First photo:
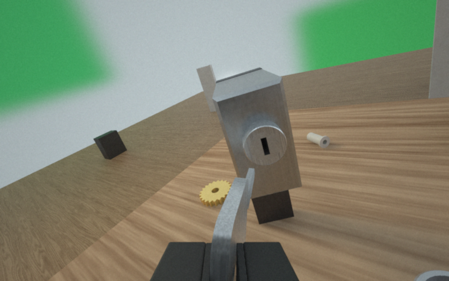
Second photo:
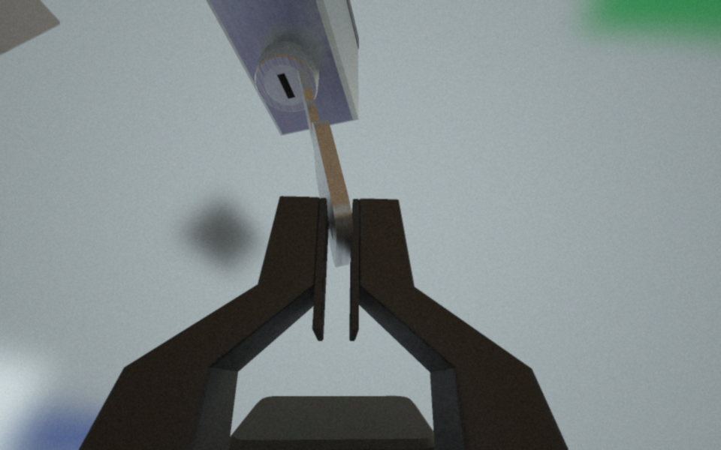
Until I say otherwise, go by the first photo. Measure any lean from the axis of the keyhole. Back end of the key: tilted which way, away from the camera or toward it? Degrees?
Toward the camera, 12.0°
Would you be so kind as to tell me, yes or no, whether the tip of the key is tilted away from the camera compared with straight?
Yes
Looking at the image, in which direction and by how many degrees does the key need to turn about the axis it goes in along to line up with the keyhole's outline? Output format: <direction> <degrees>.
counterclockwise 16.7
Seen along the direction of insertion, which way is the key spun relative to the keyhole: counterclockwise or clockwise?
It's spun clockwise.
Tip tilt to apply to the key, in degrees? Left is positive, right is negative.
+10.0°
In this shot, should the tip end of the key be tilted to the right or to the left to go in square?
It should be tilted to the left.
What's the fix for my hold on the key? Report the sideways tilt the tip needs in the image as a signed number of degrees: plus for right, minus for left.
-10.0°
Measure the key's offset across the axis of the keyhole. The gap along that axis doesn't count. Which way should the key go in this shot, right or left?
It should go right.
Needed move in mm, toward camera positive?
7.2 mm
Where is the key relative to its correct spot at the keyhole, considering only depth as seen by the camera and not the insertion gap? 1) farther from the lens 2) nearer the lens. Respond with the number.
1
